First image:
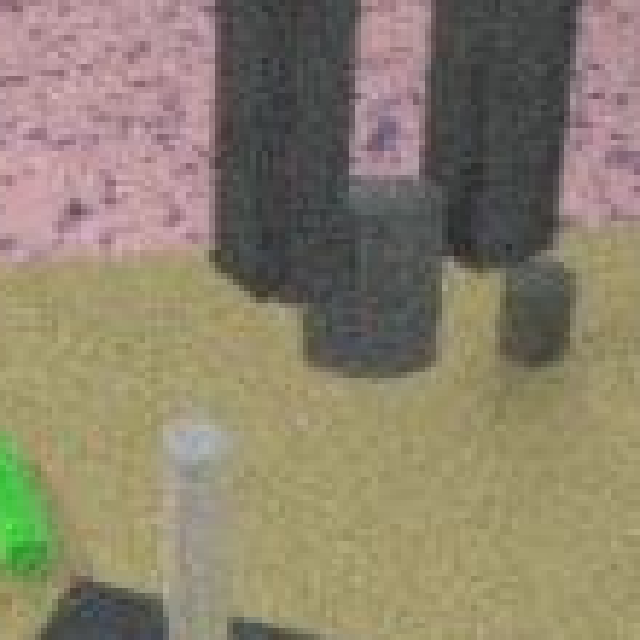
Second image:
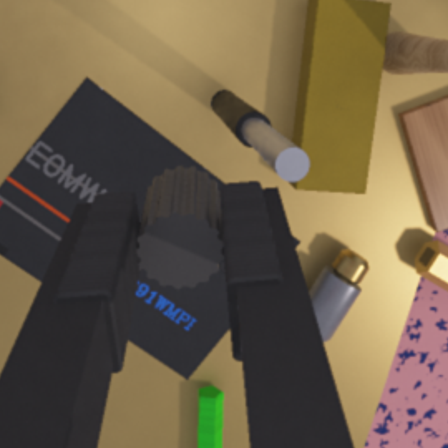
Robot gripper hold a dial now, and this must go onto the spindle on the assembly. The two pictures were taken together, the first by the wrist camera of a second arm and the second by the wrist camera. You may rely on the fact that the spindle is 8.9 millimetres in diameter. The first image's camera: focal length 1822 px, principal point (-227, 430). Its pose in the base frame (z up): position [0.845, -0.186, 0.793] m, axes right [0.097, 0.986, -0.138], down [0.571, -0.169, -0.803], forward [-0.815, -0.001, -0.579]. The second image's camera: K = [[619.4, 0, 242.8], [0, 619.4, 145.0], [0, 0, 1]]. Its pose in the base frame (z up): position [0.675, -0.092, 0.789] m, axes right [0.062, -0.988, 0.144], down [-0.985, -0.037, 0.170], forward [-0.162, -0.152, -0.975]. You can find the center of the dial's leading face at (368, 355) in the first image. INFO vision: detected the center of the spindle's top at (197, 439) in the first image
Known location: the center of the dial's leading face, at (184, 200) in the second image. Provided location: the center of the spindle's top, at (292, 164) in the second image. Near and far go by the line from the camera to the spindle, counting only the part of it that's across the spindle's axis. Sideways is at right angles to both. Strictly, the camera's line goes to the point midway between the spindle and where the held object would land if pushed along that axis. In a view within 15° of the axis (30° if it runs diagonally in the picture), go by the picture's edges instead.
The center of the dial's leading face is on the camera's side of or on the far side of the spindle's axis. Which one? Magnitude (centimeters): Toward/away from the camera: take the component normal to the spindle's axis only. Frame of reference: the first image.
Far side, 1.79 cm
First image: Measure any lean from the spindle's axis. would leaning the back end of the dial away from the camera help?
no
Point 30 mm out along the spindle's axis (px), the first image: (196, 253)
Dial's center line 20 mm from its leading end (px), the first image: (374, 220)
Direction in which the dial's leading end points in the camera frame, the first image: [0.08, 0.92, 0.39]
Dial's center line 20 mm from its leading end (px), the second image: (180, 242)
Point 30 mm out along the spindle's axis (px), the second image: (324, 193)
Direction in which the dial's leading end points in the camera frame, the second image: [-0.06, -0.38, 0.93]
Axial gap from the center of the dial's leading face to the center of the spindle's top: 0.23 cm
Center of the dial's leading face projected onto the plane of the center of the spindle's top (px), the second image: (183, 197)
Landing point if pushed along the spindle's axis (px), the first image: (367, 368)
